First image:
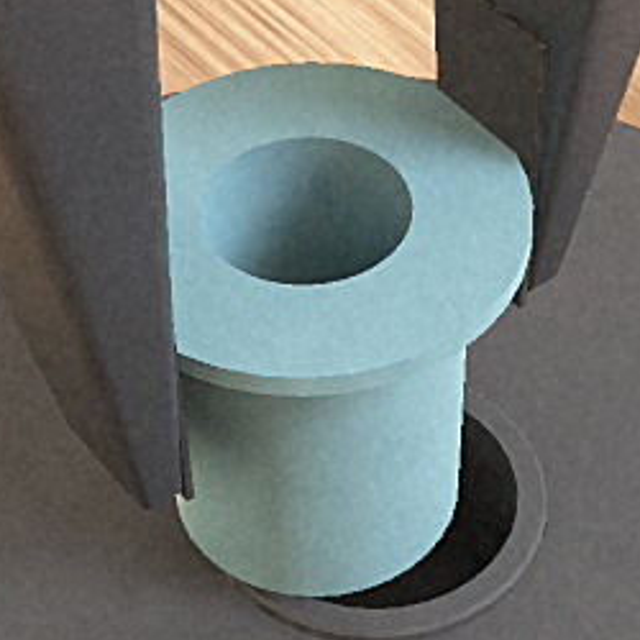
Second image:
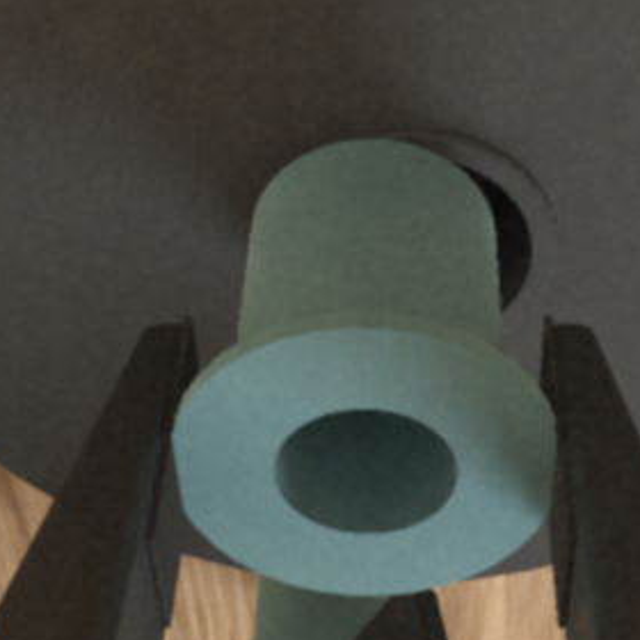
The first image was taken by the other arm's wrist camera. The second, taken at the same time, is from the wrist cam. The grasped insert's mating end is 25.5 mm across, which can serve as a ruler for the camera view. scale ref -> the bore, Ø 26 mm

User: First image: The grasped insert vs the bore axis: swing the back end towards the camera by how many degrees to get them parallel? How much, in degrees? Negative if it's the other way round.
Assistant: 0

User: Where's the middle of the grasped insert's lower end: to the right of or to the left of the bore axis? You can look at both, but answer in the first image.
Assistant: Left

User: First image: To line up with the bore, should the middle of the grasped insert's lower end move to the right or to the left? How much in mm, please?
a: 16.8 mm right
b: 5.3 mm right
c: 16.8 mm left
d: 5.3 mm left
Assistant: b
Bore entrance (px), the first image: (374, 492)
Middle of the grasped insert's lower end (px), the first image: (316, 481)
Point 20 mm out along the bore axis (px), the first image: (376, 340)
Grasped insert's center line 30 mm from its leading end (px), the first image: (307, 239)
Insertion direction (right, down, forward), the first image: [0.03, 0.59, 0.80]
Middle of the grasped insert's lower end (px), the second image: (373, 240)
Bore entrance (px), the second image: (412, 256)
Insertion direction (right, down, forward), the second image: [-0.01, -0.67, 0.74]
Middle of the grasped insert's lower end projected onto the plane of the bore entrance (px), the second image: (373, 231)
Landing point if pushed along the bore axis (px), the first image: (316, 491)
